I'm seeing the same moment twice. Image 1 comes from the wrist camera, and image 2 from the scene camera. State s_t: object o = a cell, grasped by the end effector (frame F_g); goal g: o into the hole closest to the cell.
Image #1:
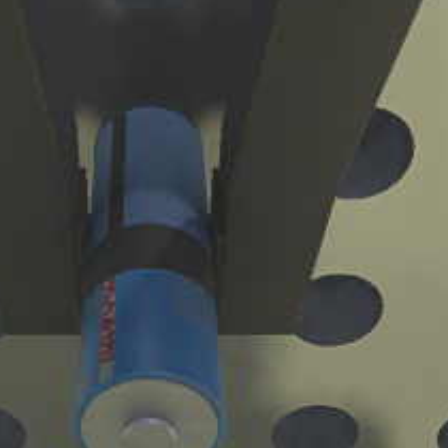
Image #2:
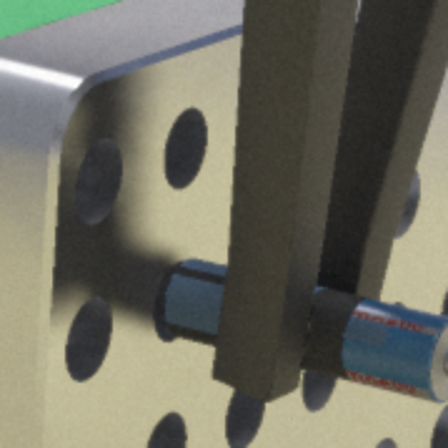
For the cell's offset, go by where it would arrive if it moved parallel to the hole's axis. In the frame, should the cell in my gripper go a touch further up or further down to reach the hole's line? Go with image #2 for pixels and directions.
down

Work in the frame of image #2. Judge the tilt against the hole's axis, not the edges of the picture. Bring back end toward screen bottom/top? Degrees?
Toward screen bottom, 2°

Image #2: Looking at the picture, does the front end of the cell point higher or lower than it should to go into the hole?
lower
